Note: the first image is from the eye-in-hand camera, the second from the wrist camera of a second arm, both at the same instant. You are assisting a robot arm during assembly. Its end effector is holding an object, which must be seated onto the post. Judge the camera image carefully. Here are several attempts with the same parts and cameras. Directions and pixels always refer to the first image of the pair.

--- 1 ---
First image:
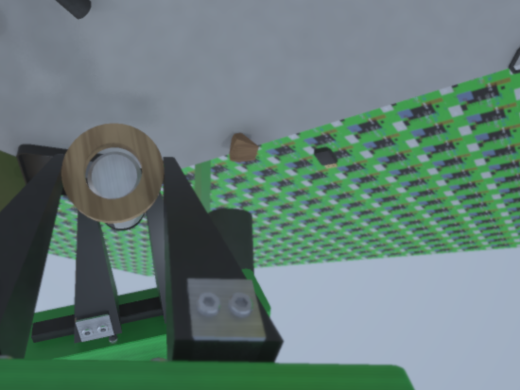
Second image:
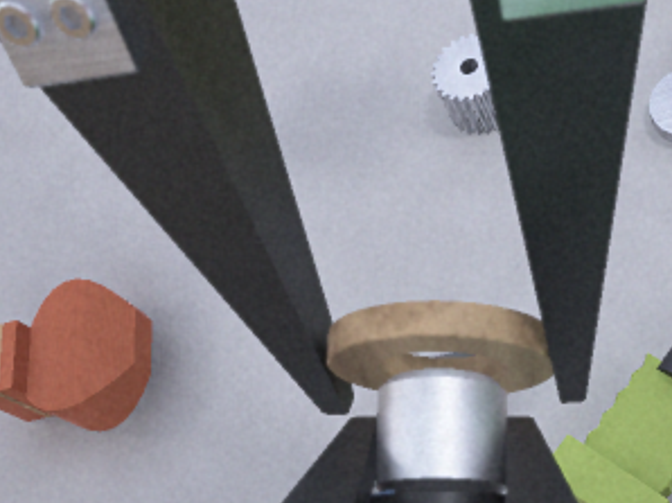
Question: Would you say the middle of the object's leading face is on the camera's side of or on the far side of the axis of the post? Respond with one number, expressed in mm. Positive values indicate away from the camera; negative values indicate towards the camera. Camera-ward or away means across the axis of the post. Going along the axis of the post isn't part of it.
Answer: 0.0
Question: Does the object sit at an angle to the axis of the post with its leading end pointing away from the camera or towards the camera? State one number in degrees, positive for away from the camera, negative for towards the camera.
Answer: 0

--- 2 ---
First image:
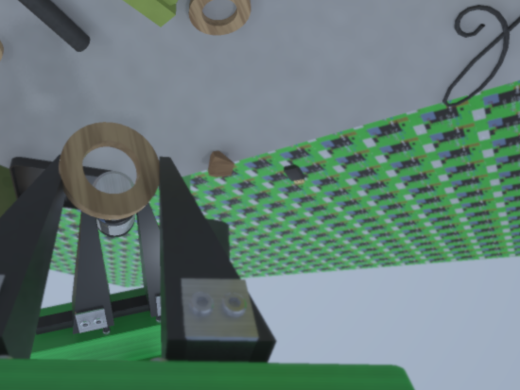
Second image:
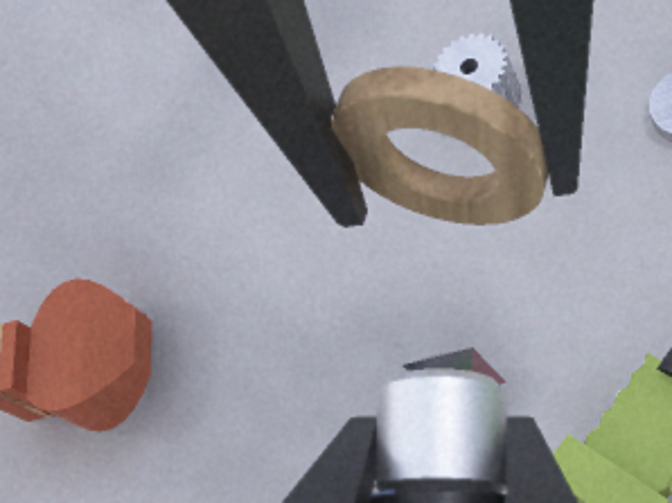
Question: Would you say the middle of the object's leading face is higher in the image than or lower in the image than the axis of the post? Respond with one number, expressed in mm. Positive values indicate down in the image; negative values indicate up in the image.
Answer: 3.0
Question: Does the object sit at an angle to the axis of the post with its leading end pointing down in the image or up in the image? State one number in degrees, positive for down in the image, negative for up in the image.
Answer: 6

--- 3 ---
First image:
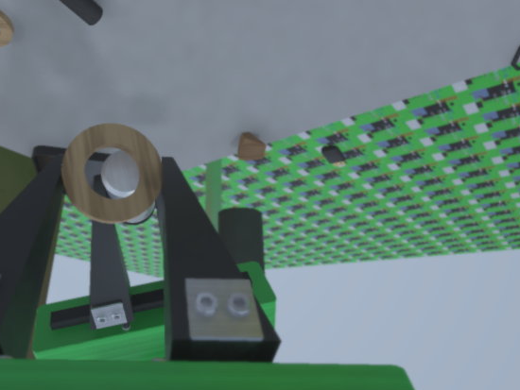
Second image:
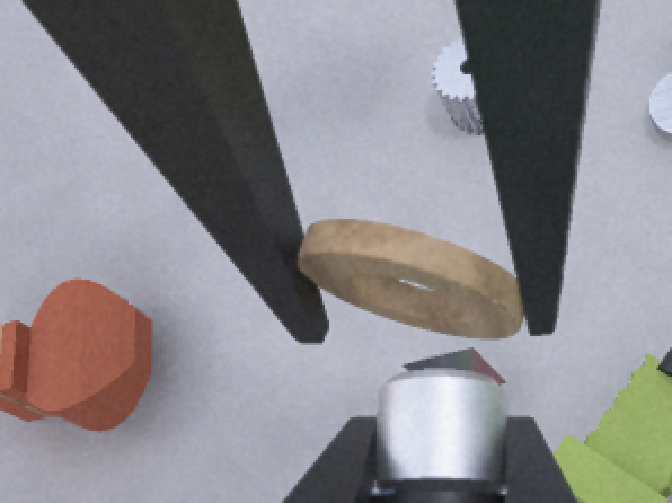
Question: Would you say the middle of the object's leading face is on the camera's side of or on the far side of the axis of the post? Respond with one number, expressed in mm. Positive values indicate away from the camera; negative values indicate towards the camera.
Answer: -3.8
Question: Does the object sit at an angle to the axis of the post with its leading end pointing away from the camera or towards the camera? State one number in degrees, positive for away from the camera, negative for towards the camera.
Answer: 5

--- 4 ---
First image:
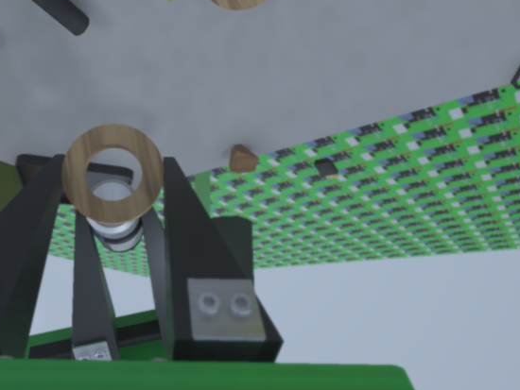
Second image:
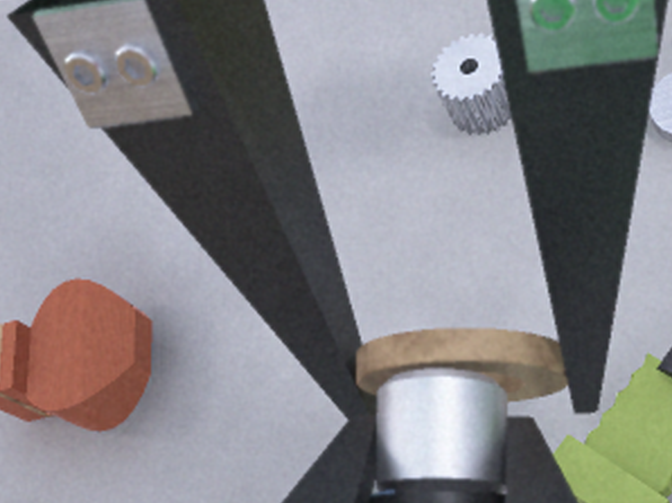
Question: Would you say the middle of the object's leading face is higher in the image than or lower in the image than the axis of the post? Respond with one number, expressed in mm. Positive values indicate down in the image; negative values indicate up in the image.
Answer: -12.2
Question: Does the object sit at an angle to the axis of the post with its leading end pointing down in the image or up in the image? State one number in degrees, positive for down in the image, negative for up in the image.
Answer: -3
